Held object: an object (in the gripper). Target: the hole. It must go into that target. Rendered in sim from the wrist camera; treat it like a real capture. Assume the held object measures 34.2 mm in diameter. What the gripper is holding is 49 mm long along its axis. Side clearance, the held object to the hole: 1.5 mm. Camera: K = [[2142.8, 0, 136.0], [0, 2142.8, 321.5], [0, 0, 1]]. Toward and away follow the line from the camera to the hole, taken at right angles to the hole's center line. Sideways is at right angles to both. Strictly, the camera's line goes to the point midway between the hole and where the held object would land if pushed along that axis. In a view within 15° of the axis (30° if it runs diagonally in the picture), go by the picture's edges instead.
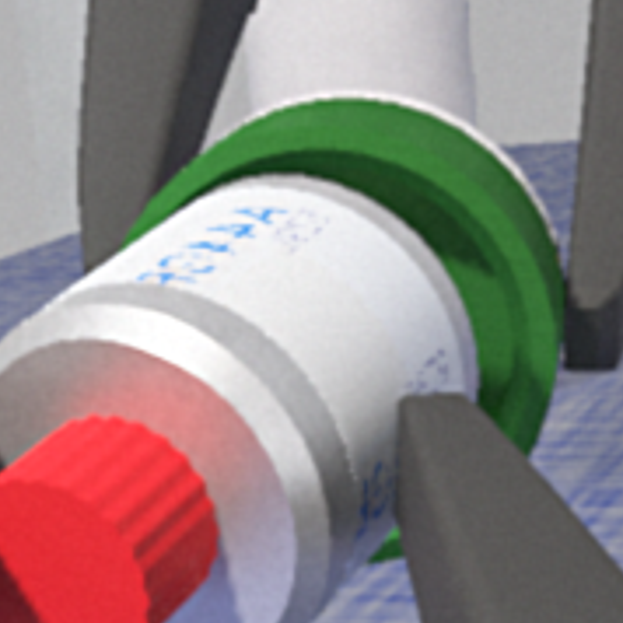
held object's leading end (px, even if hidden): (312, 342)
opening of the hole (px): (323, 352)
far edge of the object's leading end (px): (250, 458)
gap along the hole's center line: 11.8 mm
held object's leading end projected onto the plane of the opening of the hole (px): (331, 311)
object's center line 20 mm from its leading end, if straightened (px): (274, 403)
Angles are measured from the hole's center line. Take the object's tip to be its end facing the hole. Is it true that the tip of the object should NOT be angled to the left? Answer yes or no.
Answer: no
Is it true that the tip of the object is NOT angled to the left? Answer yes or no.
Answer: yes
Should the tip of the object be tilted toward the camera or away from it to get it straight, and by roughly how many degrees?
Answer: Away from the camera, 14°
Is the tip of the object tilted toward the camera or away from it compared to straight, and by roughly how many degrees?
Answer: Toward the camera, 14°
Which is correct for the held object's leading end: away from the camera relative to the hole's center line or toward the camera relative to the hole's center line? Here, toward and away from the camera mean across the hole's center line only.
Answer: toward
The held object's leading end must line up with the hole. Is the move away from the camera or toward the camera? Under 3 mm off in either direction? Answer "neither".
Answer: away
